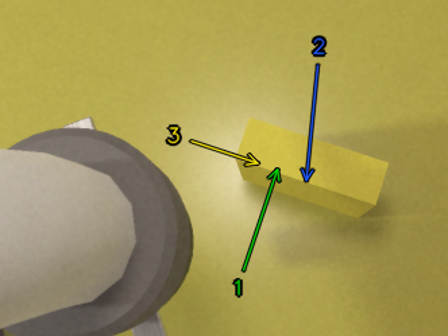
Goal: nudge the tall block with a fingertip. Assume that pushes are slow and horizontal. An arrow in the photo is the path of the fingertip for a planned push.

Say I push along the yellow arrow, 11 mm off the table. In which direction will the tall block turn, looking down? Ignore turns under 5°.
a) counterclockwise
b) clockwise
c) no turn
c
